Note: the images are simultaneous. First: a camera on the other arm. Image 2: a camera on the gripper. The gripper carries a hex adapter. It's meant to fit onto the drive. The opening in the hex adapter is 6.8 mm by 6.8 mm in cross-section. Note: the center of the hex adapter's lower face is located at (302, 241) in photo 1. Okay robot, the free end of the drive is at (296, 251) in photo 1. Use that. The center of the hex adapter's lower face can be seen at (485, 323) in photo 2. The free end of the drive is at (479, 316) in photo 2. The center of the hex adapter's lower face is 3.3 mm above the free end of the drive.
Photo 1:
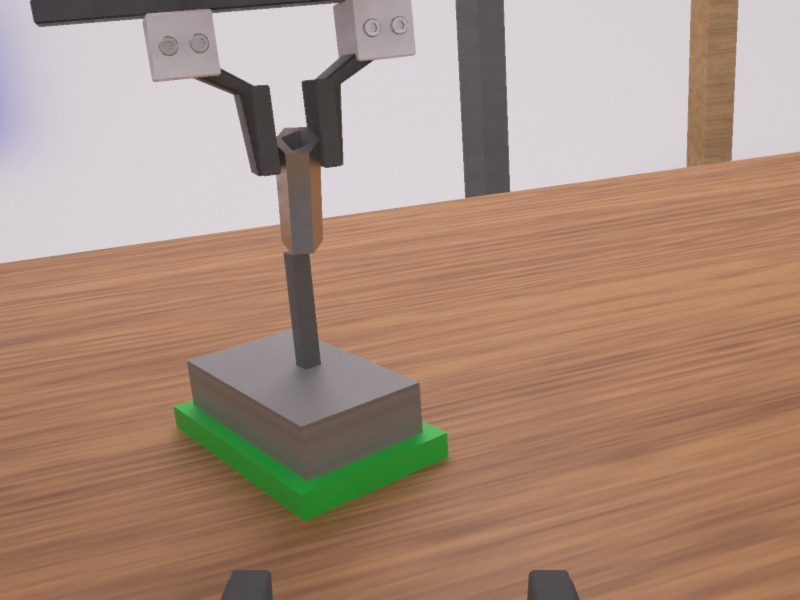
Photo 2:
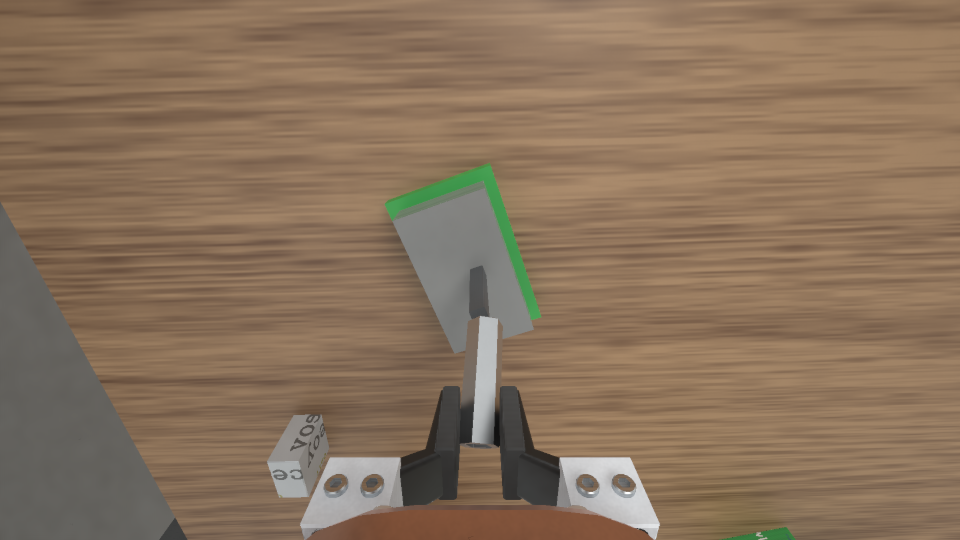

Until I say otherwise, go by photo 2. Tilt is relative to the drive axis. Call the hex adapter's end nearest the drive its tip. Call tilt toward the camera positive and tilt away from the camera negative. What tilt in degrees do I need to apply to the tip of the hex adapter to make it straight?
-33°

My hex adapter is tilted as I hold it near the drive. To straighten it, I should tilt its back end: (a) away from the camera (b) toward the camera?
b

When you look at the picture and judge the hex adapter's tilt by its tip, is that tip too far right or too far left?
The tip is too far right.

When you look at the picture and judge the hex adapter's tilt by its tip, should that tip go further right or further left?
The tip should go further left.

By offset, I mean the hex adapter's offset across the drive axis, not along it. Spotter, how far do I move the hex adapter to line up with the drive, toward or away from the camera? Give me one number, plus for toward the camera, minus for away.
+1 mm
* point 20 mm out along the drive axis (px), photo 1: (289, 190)
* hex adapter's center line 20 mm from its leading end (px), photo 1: (299, 196)
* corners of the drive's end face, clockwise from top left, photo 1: (282, 252), (299, 248), (309, 251), (292, 255)
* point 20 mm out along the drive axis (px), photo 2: (480, 347)
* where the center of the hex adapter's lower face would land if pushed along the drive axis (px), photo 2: (485, 318)
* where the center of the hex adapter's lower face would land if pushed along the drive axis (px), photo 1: (303, 251)

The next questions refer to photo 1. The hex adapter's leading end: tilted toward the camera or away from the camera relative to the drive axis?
away
